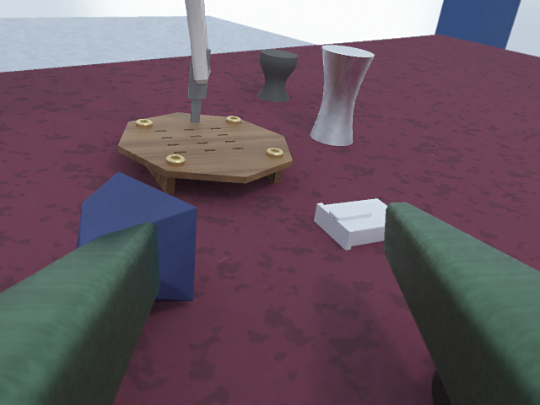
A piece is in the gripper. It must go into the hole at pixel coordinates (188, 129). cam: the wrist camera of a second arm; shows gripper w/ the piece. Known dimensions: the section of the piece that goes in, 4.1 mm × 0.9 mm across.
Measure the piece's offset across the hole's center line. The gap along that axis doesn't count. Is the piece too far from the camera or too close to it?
Too far from the camera, by 9.9 mm.

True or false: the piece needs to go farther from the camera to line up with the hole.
False

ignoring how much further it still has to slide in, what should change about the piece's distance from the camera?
make it closer

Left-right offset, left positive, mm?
-2.3 mm
